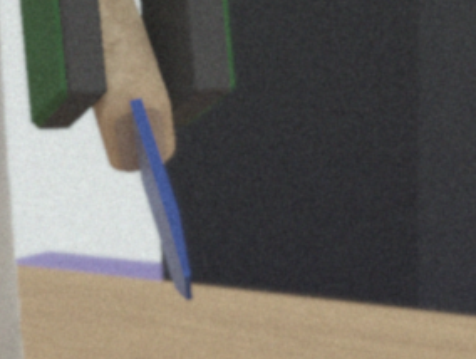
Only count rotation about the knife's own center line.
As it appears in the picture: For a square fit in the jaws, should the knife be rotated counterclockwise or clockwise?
clockwise
